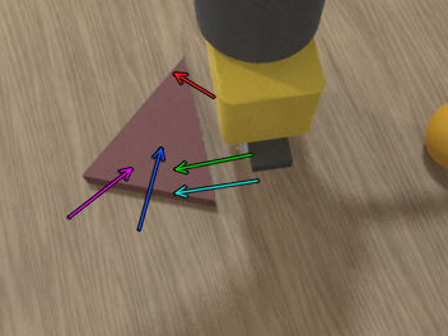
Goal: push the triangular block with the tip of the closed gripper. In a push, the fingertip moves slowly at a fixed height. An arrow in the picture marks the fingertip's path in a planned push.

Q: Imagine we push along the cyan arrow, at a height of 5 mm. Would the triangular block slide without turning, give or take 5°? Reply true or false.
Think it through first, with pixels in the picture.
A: The push goes from (257, 180) to (175, 193).
In the picture, it goes mostly left.
The center of mass is at (162, 145).
The push's line passes below the center of mass.
Pushing left, below the center of mass, turns it clockwise.
Answer: false
